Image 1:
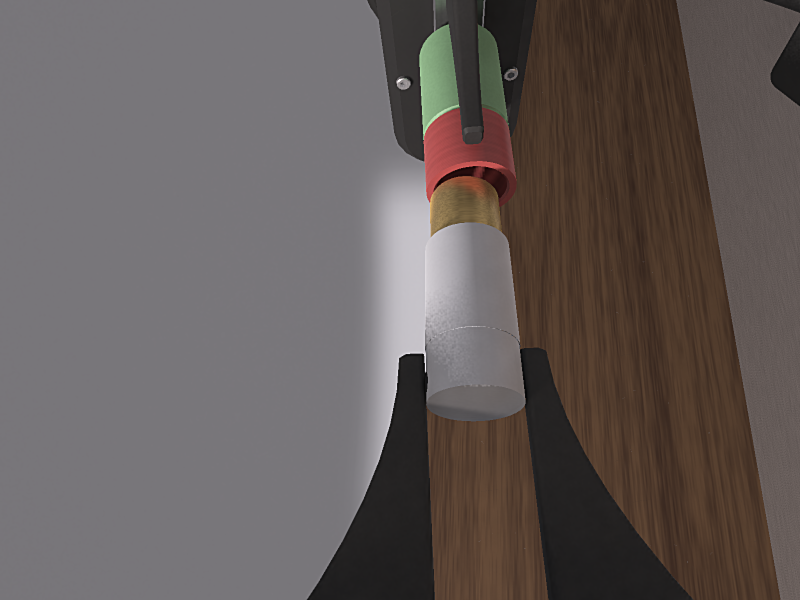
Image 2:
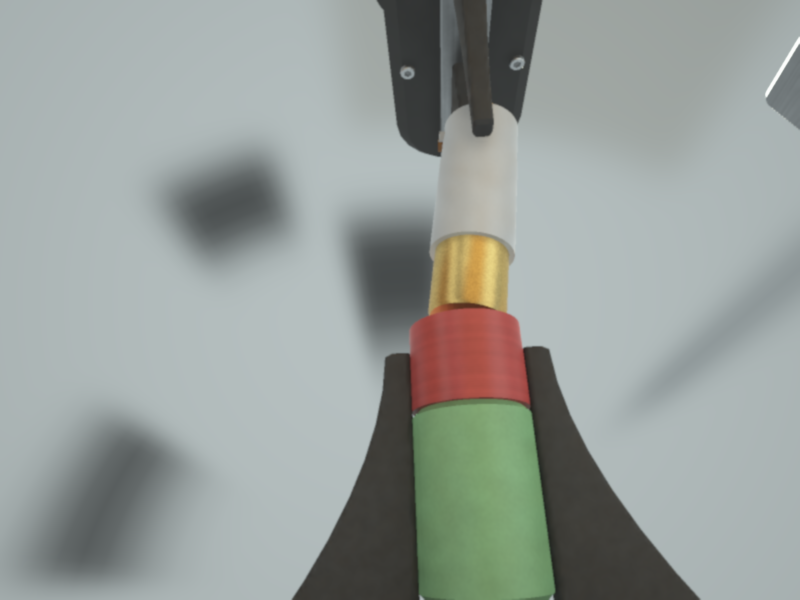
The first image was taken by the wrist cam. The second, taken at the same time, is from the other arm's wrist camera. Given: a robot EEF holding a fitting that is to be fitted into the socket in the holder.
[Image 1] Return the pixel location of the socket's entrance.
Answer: (471, 190)

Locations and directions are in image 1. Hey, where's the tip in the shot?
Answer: (463, 199)

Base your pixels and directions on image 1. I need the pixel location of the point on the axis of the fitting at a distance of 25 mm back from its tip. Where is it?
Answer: (468, 276)

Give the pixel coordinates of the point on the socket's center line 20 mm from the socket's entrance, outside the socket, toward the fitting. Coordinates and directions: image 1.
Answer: (477, 255)

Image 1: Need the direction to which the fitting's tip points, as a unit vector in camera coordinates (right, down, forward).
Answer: [0.03, -0.84, 0.54]

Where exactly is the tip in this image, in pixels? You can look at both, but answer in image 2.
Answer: (466, 318)

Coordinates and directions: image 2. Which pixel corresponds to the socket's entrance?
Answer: (463, 330)

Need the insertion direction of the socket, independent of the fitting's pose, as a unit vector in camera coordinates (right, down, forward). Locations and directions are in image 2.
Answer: [0.03, 0.91, -0.41]

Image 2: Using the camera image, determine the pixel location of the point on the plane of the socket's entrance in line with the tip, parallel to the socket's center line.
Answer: (468, 333)

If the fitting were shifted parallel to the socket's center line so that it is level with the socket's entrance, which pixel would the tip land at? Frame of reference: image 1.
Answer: (462, 188)

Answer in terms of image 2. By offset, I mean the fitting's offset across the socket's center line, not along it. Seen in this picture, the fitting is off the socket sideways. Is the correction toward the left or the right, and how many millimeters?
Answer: Toward the left, 1 mm

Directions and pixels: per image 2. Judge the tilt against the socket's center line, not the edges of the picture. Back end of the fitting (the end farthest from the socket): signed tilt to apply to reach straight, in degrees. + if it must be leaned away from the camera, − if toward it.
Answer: -3°

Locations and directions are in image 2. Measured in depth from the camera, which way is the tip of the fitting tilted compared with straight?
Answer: Toward the camera

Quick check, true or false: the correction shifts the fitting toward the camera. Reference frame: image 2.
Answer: True

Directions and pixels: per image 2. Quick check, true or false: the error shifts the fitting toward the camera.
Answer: False

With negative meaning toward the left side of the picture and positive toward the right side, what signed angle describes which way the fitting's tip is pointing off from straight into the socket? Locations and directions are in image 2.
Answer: -8°

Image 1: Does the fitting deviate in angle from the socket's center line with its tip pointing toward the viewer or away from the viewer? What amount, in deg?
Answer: 9 degrees away
